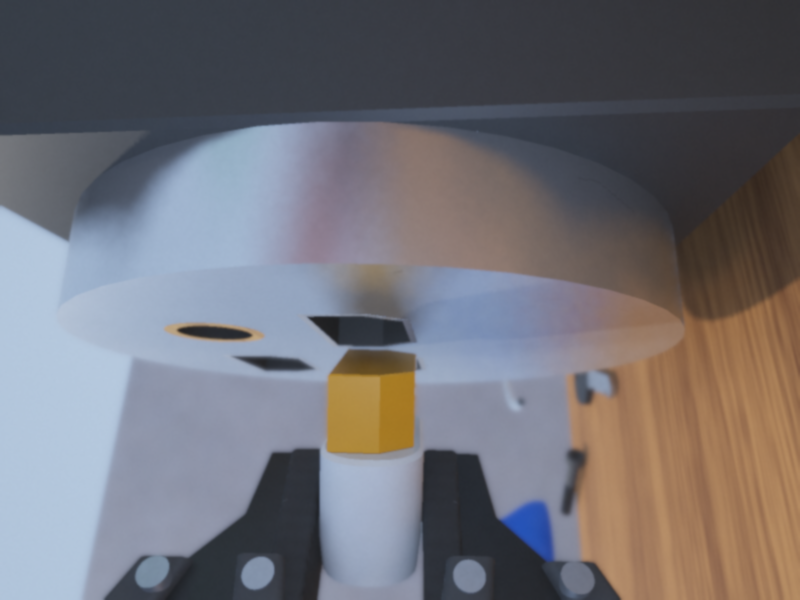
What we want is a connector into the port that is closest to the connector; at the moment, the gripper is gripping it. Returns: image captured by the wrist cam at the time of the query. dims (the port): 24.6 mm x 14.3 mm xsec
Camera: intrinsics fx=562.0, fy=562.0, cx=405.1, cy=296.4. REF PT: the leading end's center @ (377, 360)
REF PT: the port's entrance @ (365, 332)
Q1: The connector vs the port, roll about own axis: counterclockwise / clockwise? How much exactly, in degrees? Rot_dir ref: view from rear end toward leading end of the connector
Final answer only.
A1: clockwise, 4 degrees

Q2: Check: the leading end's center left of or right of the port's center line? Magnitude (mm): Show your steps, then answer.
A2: Leading end at (377, 360), port at (365, 332)
Gap along the axis ≈ 4.2 mm
Pushed straight in, it lands at (377, 337)
Its miss has a component of 12.7 px right
Scale that way ≈ 5.78 px/mm
Offset = 12.7 / 5.78 = 2.2 mm
So: right, 2.2 mm

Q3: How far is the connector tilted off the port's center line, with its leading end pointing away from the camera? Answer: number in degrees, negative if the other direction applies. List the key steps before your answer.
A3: If it were straight, the connector would be seen about 81° from end-on
It's seen about 101° from end-on
Its rear end leans 101 - 81 = 20° away from the camera, so its leading end points towards the camera
So: -20

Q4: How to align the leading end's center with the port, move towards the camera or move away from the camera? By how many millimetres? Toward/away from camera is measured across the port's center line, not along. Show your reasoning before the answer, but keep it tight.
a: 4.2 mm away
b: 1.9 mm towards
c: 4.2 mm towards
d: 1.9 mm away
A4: Leading end at (377, 360), port at (365, 332)
Gap along the axis ≈ 4.2 mm
Pushed straight in, it lands at (377, 337)
Its miss has a component of 4.7 px away from the camera
Scale that way ≈ 1.13 px/mm
Offset = 4.7 / 1.13 = 4.2 mm
So: c

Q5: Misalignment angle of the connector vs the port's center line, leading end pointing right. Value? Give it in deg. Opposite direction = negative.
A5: -1

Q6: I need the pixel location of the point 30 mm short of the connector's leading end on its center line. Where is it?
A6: (374, 526)

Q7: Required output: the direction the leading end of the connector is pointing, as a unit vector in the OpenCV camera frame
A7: [0.02, -1.00, -0.08]
